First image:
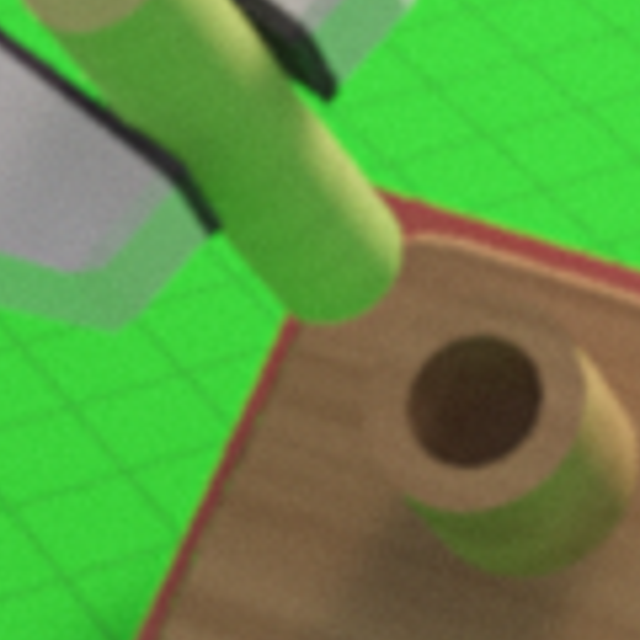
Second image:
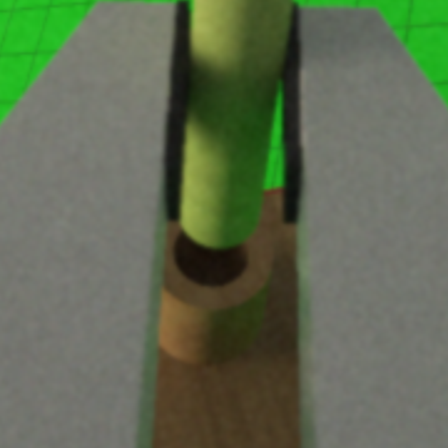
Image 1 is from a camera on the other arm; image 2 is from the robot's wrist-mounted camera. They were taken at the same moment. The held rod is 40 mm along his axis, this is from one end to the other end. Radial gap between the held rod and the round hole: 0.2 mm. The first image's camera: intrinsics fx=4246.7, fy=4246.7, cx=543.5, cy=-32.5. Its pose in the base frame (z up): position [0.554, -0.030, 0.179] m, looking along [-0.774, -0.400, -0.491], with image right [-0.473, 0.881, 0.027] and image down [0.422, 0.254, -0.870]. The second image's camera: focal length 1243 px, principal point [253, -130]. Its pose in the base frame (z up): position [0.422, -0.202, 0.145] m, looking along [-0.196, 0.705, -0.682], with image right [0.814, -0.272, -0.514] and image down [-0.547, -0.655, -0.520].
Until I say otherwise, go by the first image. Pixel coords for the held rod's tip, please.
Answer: [333, 257]
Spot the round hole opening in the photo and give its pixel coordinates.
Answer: [474, 401]
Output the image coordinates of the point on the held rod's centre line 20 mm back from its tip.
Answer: [220, 116]
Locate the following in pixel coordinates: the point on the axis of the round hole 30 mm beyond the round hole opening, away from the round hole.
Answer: [322, 209]
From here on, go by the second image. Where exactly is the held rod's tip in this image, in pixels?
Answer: [219, 211]
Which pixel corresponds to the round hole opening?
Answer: [211, 251]
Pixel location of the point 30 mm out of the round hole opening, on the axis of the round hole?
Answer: [230, 84]
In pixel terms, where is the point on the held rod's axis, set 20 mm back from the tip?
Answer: [233, 87]
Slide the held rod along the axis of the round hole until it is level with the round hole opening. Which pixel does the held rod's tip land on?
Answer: [210, 293]
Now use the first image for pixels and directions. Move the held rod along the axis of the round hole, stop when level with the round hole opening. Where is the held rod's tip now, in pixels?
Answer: [413, 356]
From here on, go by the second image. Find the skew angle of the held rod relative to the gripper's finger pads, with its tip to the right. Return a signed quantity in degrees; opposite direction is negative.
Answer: -3.2
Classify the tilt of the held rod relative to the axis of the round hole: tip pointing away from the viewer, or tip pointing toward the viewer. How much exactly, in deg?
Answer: 0.0°
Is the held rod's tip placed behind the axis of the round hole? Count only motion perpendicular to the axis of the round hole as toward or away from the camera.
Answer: no
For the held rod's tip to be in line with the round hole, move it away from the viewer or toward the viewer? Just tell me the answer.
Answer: away
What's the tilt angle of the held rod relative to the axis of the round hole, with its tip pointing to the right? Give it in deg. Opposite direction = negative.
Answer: 0.0
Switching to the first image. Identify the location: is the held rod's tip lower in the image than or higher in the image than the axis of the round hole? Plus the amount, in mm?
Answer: 3.3 mm higher
